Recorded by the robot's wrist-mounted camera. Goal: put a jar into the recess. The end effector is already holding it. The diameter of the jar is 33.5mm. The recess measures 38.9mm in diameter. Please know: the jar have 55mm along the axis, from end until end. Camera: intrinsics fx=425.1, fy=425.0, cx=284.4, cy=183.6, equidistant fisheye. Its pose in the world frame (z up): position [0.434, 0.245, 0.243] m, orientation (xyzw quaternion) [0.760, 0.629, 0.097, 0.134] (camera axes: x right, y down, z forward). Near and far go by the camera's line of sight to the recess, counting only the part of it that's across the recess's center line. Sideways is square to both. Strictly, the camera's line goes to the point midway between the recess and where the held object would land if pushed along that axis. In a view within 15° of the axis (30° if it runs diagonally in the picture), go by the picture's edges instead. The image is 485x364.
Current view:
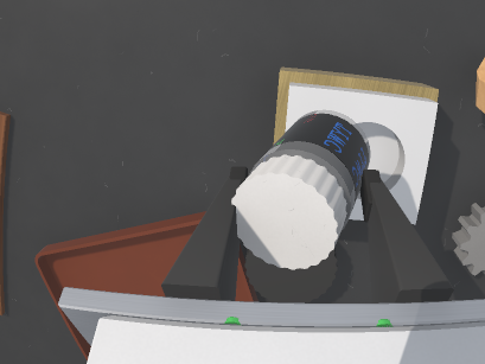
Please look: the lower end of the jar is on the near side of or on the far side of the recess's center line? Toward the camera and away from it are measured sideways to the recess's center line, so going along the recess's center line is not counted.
near side
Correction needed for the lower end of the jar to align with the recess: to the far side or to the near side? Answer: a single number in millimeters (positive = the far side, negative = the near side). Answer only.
+22.9
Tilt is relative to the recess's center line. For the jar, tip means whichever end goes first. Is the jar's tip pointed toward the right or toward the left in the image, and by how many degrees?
Toward the right, 20°
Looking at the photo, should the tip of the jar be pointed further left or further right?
It should be pointed further left.
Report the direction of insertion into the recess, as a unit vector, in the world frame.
[0.00, 0.00, -1.00]
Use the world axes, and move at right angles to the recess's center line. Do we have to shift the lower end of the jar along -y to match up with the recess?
no
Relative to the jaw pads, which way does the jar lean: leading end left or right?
right
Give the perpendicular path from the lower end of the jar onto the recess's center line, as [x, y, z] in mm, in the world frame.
[18.6, 18.3, 0.0]
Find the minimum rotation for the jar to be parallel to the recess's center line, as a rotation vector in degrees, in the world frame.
[-19, -5, 0]
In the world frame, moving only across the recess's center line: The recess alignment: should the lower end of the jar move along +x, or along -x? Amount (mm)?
+x, 18.6 mm
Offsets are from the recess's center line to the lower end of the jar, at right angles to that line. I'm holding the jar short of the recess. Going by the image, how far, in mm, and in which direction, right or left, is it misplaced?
12.4 mm, left
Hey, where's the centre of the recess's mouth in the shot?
(366, 161)
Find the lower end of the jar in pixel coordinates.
(328, 149)
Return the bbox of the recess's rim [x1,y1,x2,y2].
[326, 122, 404, 199]
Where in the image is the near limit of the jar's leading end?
(312, 116)
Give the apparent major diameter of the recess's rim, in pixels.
80 px
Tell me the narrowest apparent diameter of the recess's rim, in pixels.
76 px
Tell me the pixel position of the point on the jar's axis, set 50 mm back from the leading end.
(287, 215)
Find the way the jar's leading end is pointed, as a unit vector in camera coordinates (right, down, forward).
[0.32, -0.45, 0.83]
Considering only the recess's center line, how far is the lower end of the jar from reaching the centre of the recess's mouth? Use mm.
35.8 mm
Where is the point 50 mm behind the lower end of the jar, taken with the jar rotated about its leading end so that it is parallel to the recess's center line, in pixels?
(342, 194)
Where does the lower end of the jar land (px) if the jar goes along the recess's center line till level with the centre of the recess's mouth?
(322, 130)
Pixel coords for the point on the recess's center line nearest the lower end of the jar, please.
(380, 186)
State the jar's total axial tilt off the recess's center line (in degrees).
20°
